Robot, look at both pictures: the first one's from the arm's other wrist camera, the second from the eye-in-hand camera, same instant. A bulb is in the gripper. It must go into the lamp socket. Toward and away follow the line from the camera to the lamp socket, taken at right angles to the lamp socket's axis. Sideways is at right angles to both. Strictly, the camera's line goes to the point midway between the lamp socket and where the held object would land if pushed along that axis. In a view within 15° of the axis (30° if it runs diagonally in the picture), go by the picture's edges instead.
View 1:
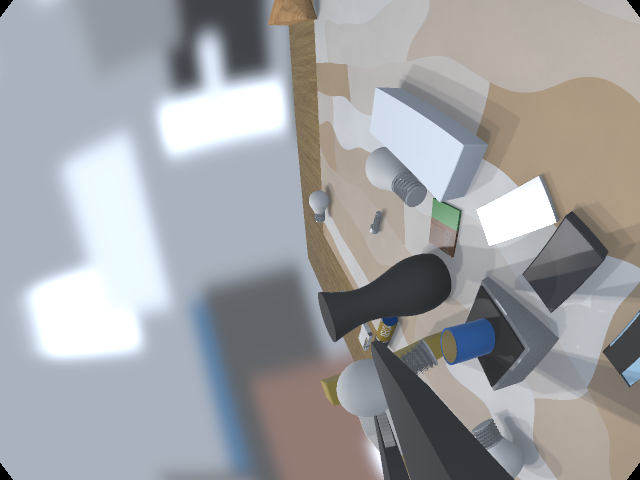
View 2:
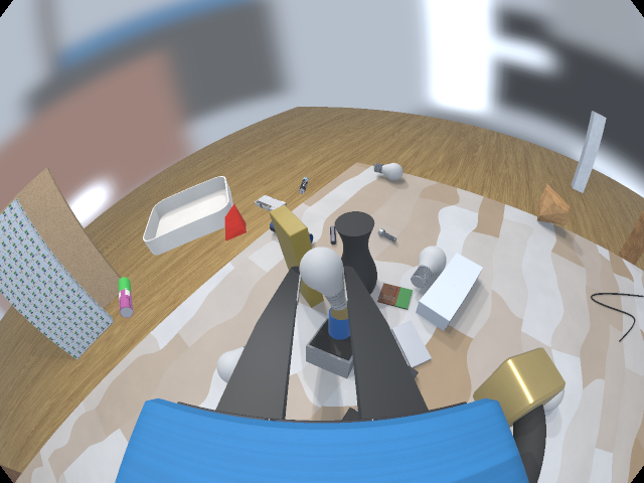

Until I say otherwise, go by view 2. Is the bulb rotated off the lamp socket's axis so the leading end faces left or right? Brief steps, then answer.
Leading end at [341, 302]
50 mm back along its center line: [312, 253]
If it were straight, that would be at [344, 247]
The difference has a component of 32.1 px left
At about 1.47 px/mm, that's 32.1 / 1.47 = 21.8 mm
Its rear end leans asin(21.8 / 50) = 26° that way, so its leading end points right
=> right
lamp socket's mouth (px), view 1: [448, 346]
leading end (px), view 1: [430, 351]
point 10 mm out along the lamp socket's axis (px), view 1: [431, 350]
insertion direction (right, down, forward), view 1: [0.99, -0.10, -0.02]
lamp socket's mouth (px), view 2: [341, 312]
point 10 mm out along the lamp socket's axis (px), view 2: [341, 303]
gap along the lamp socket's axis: 10.8 mm
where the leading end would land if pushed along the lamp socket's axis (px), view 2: [341, 312]
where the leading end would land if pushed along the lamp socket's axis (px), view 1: [449, 347]
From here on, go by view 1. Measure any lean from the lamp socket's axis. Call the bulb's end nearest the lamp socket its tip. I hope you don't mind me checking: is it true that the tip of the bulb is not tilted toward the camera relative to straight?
No
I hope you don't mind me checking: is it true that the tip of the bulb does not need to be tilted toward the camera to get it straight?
Yes
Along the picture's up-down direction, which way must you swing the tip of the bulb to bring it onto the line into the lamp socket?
Downward
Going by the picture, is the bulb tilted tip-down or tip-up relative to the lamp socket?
tip-up
